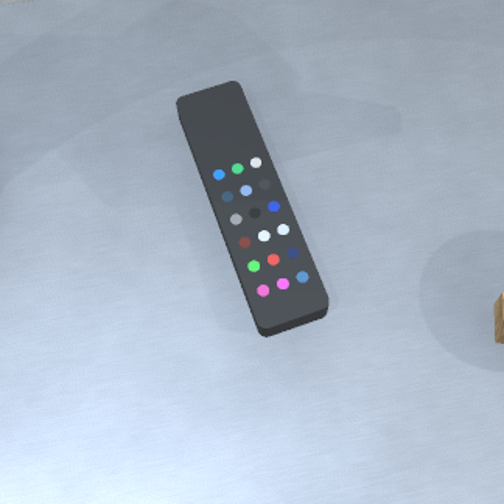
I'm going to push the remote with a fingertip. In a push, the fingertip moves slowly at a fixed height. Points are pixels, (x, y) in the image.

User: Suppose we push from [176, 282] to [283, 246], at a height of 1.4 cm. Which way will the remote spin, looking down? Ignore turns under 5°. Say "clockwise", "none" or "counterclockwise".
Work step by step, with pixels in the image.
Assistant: In the image, it goes mostly right.
The center of mass is at [248, 202].
The push's line passes below the center of mass.
Pushing right, below the center of mass, turns it counterclockwise.
Answer: counterclockwise
